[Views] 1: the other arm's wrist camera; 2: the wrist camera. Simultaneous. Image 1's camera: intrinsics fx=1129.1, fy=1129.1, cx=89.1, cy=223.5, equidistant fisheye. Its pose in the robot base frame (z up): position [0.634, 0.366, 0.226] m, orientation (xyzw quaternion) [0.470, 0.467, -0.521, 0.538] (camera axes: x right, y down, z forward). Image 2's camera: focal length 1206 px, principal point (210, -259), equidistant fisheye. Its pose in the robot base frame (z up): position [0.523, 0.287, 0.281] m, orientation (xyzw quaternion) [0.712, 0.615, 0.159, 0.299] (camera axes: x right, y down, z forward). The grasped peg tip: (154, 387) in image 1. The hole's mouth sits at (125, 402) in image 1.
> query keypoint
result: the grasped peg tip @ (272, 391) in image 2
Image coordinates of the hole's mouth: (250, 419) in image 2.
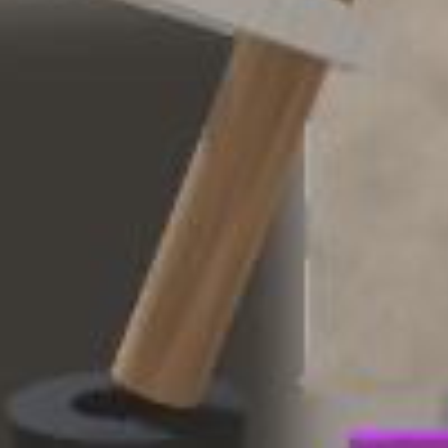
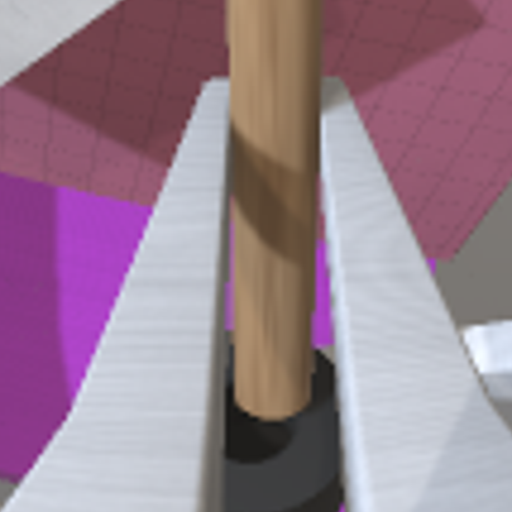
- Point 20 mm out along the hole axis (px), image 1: (120, 195)
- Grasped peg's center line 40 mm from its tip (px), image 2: (275, 98)
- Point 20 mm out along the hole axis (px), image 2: (243, 352)
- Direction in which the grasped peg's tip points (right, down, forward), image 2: [0.02, 0.96, 0.28]
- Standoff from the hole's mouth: 2 mm
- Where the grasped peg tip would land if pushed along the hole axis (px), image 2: (273, 397)
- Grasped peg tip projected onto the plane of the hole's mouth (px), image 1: (154, 408)
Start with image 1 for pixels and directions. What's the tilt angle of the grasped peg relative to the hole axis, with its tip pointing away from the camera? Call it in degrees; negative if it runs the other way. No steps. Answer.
1
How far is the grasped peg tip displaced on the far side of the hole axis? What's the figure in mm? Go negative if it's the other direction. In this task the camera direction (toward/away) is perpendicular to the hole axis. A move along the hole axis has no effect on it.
-2
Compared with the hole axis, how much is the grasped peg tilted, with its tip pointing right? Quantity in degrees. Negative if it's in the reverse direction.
-22
